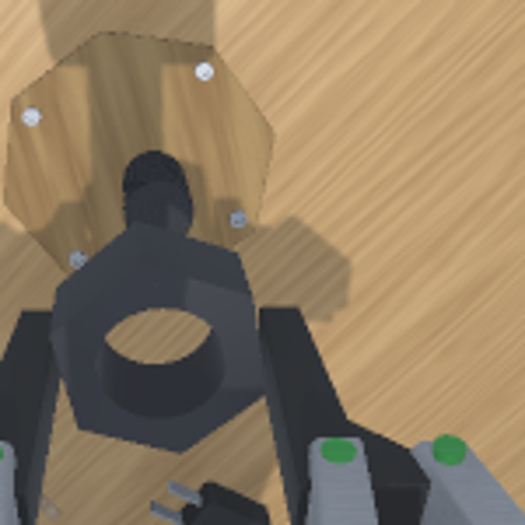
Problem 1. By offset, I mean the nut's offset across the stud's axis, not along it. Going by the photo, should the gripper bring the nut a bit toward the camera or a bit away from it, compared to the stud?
A bit away from the camera, 13.6 mm.

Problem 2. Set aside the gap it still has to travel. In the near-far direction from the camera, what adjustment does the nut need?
Move it farther from the camera.

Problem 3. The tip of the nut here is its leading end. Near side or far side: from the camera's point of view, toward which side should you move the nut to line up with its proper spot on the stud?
Far side

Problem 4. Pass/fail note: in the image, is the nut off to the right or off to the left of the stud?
Off to the left

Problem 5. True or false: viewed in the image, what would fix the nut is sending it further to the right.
True

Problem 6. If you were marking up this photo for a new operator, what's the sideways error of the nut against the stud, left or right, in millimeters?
Left, 3.4 mm
